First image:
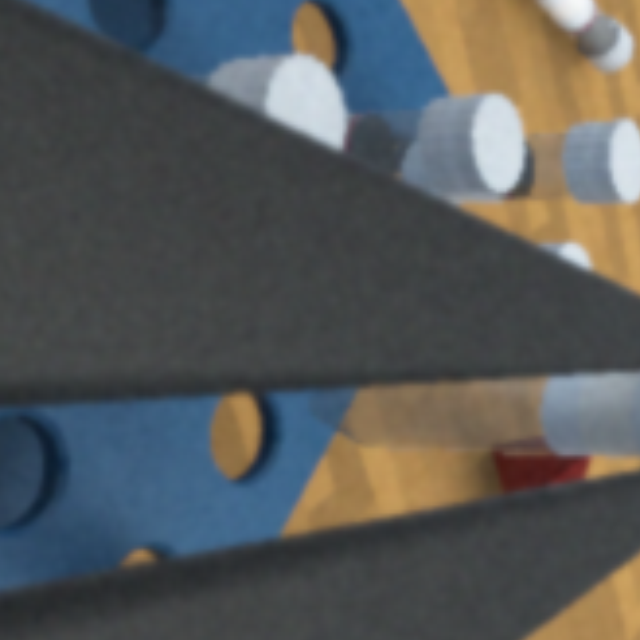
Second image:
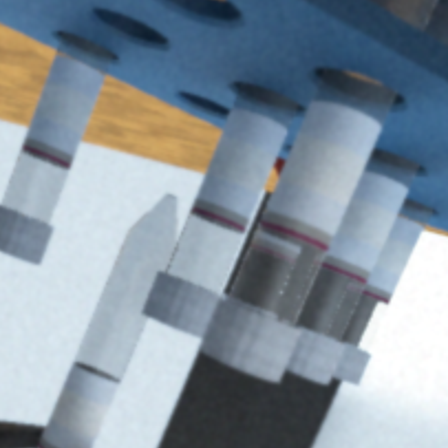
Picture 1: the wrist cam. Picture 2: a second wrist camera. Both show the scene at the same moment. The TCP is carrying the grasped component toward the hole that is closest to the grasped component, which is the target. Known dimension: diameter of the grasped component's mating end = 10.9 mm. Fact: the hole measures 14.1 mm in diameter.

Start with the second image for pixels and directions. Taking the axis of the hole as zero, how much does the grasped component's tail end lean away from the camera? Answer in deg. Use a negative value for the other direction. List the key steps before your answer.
If it were straight, the grasped component would be seen about 86° from end-on
It's seen about 84° from end-on
Its tail end leans 86 - 84 = 2° closer to the camera, so its leading end points farther from the camera
Answer: -2

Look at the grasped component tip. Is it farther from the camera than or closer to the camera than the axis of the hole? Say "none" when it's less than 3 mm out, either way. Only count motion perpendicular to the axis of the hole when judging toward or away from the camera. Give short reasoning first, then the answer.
The second image: leading end at x=171, y=195, hole at x=206, y=106
The first image: leading end at x=314, y=405, hole at x=248, y=433
Let g be the gap along the axis, d the offset away from the second image's camera, and s the offset to the right in the second image
s ≈ 0.2 mm
In the second image it looks 18.4 mm out along the axis: 0.98 g + 0.18 d = 18.4
In the first image it looks 8.4 mm out along the axis: 0.76 g + 0.62 d + 0.19 s = 8.4
Solving: g = 21.0 mm, d = -12.3 mm
Answer: Closer
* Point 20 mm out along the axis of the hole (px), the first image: x=359, y=435
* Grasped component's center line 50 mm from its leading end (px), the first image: x=637, y=412
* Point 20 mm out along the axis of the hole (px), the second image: x=171, y=194
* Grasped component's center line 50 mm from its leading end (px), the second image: x=77, y=417
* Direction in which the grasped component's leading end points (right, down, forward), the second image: [0.39, -0.91, -0.13]
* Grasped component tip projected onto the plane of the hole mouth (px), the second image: x=212, y=95
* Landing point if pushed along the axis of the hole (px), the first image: x=192, y=404

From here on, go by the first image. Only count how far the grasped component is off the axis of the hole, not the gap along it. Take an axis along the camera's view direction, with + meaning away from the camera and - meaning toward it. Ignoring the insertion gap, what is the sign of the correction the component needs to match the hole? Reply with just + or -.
+
